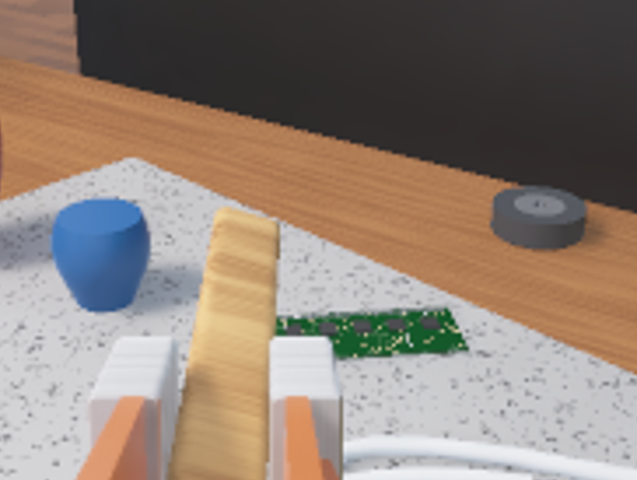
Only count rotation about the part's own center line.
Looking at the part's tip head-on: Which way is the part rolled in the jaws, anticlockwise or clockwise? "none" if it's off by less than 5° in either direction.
Anticlockwise

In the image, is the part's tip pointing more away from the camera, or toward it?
Away

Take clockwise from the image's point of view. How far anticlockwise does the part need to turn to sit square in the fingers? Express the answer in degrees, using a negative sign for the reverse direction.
+17

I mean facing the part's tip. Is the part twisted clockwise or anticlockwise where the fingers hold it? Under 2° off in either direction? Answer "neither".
Anticlockwise
